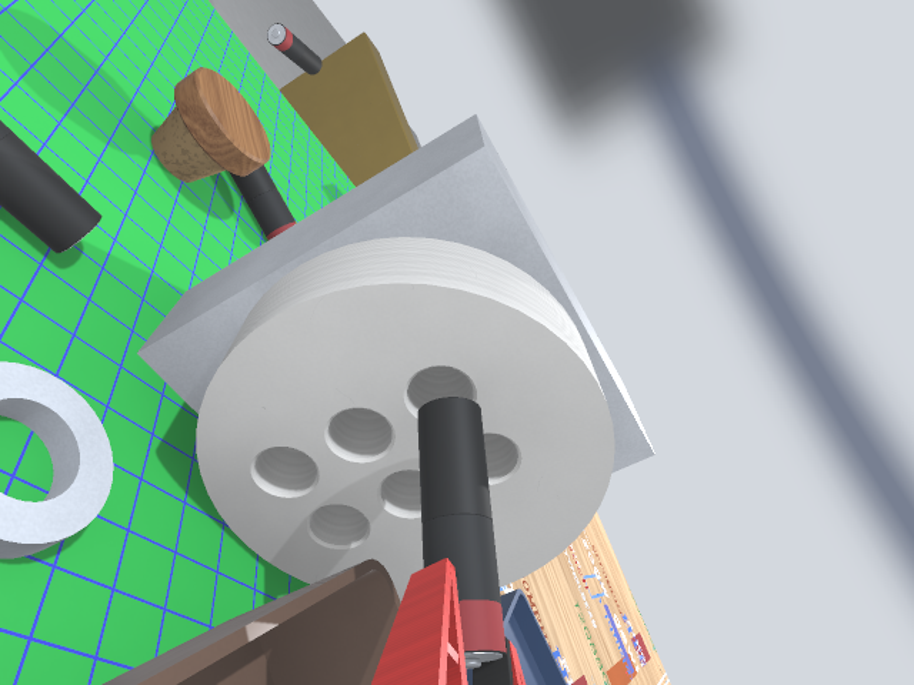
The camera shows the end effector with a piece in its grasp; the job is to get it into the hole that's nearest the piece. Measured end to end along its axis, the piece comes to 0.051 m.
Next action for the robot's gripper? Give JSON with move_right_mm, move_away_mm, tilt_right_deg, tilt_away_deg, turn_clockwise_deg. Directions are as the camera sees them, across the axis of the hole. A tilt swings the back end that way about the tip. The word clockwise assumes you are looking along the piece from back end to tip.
{"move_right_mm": -2.0, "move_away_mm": -0.5, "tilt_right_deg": -3, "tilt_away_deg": -25, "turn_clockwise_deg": 0}
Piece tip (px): (449, 411)
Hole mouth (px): (440, 396)
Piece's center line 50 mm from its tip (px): (467, 659)
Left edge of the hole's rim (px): (406, 396)
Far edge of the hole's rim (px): (440, 422)
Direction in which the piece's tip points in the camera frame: [-0.07, -0.83, 0.56]
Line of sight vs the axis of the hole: 36 deg
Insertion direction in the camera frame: [-0.02, -0.51, 0.86]
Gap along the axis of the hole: 5 mm
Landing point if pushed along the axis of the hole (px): (448, 398)
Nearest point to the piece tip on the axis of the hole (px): (440, 409)
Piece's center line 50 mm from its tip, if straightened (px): (453, 606)
